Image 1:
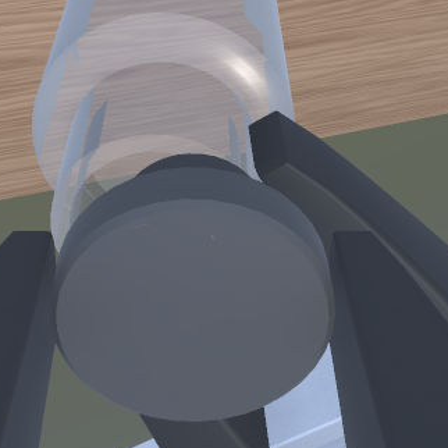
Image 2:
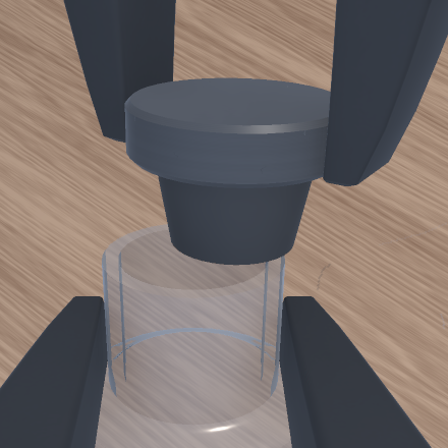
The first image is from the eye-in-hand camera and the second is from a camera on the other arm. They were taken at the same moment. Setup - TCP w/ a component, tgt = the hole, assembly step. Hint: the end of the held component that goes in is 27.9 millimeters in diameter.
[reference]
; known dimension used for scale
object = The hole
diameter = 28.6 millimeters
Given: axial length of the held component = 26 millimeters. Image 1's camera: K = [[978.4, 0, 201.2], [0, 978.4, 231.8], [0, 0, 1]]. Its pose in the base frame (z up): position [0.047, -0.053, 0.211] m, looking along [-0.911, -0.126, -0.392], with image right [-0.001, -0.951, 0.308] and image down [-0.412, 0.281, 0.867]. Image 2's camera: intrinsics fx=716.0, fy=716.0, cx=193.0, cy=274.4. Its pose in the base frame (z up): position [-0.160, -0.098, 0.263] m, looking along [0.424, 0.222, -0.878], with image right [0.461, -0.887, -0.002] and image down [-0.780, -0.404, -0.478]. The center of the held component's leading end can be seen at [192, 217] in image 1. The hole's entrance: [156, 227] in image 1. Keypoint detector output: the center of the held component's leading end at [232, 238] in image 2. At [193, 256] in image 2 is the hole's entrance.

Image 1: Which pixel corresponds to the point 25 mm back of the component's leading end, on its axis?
[192, 317]
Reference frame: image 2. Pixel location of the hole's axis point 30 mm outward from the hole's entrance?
[193, 97]
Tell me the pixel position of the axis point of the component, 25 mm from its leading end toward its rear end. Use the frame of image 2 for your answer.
[237, 106]
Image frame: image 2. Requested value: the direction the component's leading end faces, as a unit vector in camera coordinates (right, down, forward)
[-0.01, 0.90, 0.44]
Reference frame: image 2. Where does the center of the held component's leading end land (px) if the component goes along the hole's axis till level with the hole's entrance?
[231, 255]
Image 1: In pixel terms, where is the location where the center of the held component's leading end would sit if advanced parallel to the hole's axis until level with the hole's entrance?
[192, 205]
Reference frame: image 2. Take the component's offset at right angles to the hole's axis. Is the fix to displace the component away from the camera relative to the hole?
No
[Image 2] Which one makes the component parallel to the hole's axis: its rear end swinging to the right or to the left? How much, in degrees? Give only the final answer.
left, 1°
